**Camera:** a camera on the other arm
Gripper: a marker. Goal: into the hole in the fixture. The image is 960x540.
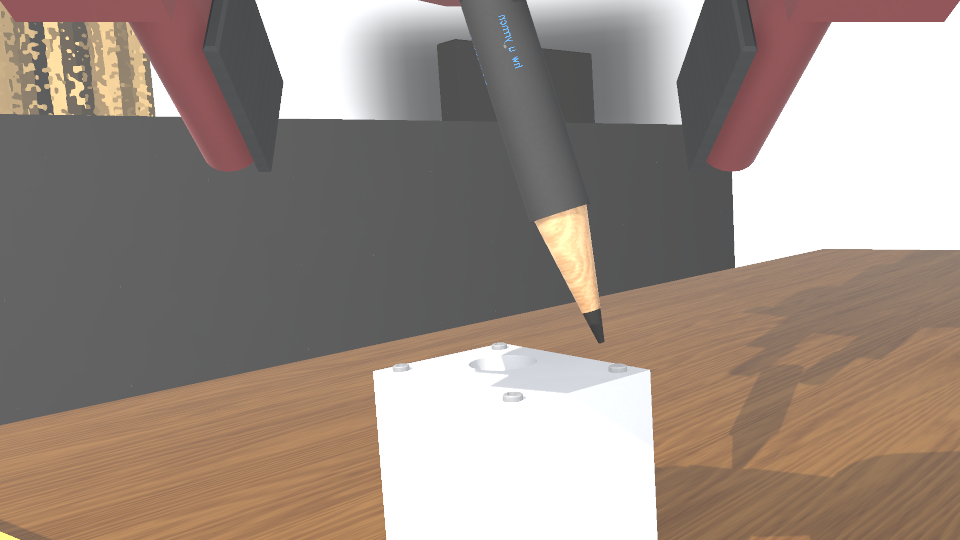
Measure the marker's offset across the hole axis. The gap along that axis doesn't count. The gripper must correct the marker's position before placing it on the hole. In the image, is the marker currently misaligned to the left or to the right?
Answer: To the right
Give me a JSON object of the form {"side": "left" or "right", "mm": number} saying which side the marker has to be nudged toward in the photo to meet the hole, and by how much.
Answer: {"side": "left", "mm": 27.1}
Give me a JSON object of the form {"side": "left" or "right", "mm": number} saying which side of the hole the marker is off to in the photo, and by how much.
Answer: {"side": "right", "mm": 27.1}
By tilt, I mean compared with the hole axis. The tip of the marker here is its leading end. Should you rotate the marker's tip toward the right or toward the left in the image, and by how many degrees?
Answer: Toward the left, 14°
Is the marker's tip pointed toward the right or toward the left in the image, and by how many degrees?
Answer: Toward the right, 14°
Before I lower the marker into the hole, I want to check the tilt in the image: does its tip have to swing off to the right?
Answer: No
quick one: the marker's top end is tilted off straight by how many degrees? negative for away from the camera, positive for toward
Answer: -3°
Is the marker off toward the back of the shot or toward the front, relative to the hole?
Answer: Toward the back
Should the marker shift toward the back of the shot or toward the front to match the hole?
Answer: Toward the front
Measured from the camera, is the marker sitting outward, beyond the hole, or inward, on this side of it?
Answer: Outward
